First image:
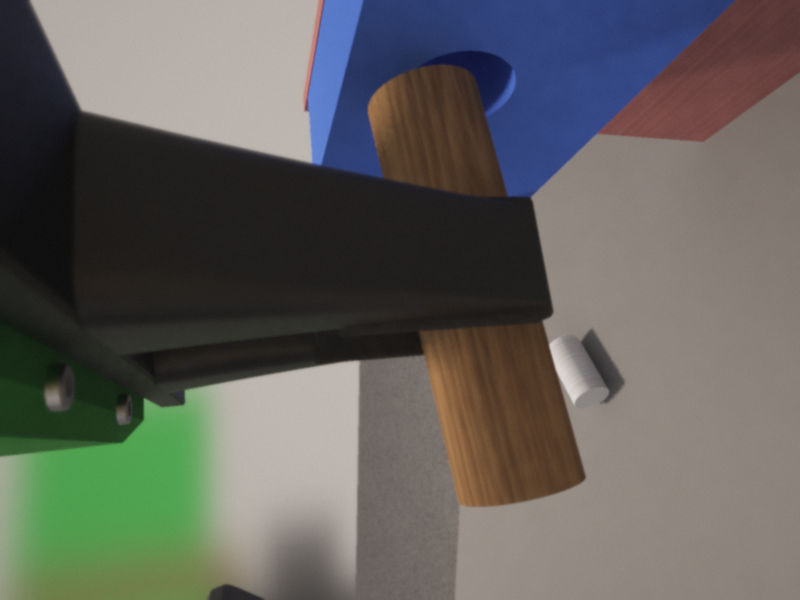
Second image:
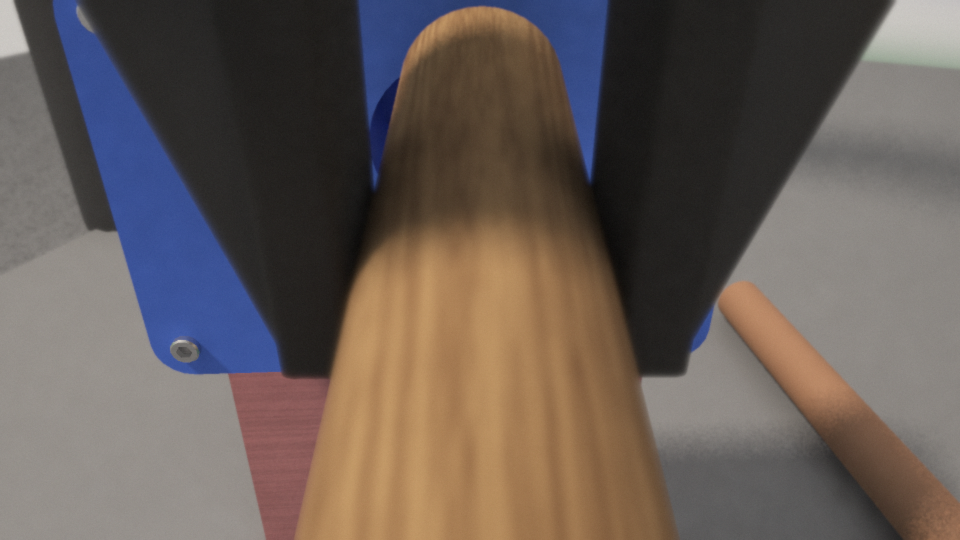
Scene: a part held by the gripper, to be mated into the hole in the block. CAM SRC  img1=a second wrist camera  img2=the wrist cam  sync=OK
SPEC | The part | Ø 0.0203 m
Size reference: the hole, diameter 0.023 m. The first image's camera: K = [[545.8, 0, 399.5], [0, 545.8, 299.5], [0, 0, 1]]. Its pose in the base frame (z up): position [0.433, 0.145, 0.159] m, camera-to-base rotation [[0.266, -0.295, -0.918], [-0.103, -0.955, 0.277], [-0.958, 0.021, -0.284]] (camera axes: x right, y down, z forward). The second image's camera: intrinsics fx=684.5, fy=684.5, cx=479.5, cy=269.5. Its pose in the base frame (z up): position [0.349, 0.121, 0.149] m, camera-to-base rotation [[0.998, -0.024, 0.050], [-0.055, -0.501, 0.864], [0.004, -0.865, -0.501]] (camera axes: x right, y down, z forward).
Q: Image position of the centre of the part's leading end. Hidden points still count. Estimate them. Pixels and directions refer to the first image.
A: [422, 100]

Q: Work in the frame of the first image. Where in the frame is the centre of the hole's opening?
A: [456, 92]

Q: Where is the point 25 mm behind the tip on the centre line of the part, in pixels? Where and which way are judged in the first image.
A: [454, 228]

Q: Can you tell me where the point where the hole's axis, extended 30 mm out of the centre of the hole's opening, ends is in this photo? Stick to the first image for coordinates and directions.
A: [478, 234]

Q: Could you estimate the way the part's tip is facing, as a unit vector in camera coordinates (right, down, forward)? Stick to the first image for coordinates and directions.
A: [-0.22, -0.96, 0.19]

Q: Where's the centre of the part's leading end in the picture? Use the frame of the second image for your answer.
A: [481, 89]

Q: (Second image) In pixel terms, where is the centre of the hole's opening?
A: [452, 143]

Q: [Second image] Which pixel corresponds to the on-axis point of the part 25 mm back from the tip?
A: [482, 194]

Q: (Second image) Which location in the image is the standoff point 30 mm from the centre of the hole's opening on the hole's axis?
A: [458, 245]

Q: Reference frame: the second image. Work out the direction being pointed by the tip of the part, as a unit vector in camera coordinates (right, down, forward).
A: [0.00, -0.61, 0.79]

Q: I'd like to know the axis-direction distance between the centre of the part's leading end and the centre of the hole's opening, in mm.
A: 5 mm

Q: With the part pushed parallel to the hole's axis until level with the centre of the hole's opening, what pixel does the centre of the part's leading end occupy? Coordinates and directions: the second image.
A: [479, 78]

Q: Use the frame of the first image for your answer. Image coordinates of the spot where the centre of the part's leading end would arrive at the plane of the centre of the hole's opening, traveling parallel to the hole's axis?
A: [418, 76]

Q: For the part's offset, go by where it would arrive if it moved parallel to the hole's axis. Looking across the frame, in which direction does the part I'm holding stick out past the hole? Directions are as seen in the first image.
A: To the left.

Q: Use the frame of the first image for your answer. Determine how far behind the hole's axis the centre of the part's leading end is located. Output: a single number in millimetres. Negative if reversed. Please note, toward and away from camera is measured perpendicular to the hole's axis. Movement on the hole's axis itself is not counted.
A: -7

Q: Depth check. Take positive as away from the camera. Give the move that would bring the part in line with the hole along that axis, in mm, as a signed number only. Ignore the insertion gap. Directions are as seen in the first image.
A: +7

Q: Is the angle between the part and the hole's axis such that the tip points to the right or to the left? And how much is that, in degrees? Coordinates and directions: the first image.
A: left, 6 degrees

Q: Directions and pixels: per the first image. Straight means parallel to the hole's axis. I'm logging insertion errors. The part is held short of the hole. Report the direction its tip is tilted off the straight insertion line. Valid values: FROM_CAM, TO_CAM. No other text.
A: TO_CAM

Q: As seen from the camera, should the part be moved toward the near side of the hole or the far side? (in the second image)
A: far

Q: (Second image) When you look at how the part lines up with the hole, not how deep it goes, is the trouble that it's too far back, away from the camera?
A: No
